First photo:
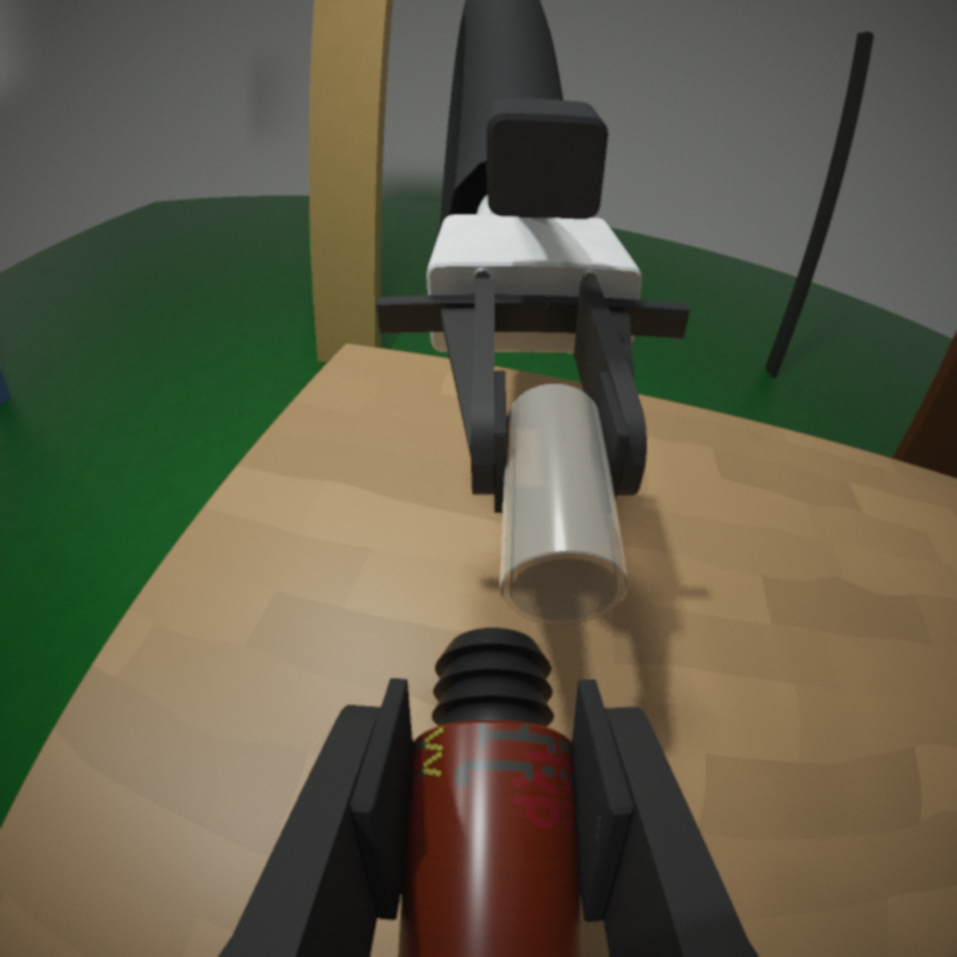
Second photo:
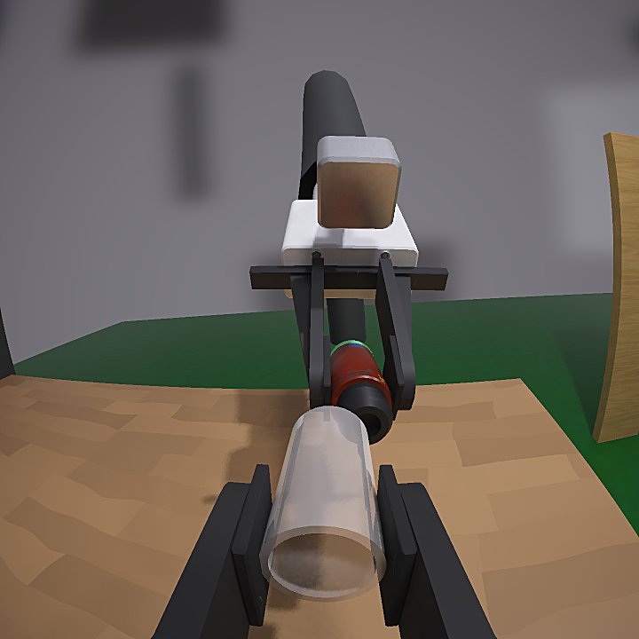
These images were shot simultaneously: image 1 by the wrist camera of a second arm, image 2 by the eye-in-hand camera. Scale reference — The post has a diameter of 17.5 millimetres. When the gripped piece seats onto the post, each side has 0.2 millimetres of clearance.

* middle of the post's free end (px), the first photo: (493, 649)
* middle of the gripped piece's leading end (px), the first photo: (564, 592)
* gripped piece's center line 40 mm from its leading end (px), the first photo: (554, 439)
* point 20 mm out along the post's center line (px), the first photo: (493, 550)
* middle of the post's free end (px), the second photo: (367, 426)
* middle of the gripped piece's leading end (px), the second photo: (329, 440)
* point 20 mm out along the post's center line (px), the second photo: (375, 461)
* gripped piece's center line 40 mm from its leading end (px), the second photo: (323, 544)
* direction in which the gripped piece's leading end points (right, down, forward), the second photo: [0.04, -0.17, 0.98]
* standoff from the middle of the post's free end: 10.2 mm
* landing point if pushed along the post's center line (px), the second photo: (329, 423)
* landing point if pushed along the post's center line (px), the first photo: (569, 645)

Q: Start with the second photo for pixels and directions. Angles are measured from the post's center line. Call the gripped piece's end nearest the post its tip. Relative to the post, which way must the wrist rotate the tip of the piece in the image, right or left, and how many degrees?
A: Left, 2 degrees

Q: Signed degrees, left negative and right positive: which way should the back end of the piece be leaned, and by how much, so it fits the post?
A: +2°

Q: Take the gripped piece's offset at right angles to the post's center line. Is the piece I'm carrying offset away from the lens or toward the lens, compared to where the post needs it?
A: It's offset toward the lens.

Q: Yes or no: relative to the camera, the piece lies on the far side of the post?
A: No

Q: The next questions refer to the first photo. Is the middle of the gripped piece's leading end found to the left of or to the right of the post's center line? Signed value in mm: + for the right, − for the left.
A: 11.6

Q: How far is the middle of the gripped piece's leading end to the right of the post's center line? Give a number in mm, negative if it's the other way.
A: 11.6
